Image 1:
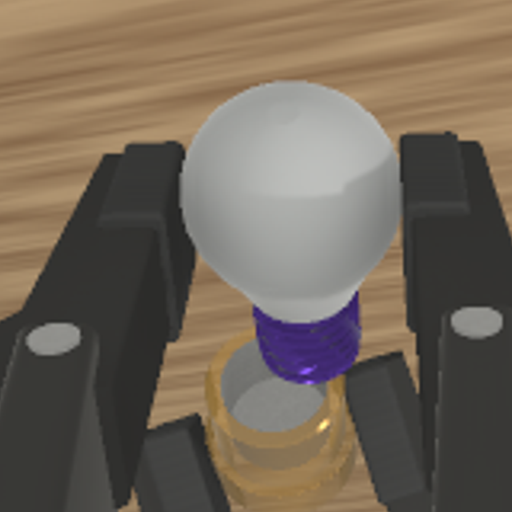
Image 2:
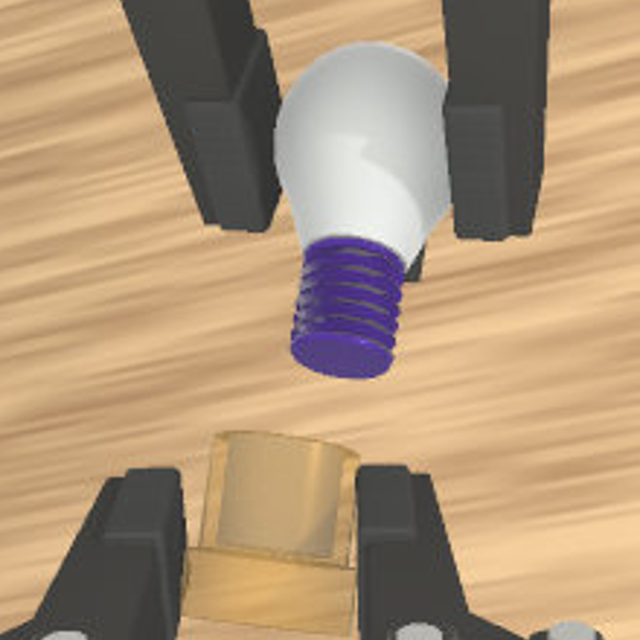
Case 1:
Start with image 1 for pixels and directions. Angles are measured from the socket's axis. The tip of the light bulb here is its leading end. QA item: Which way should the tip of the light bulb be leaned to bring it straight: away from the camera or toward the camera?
The tip should be leaned 9.6° away from the camera.

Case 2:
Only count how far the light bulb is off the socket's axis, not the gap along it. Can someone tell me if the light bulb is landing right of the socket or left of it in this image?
It's landing right of it.

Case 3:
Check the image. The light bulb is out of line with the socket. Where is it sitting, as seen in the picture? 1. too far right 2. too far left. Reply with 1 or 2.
1

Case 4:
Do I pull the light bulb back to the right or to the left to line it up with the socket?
left
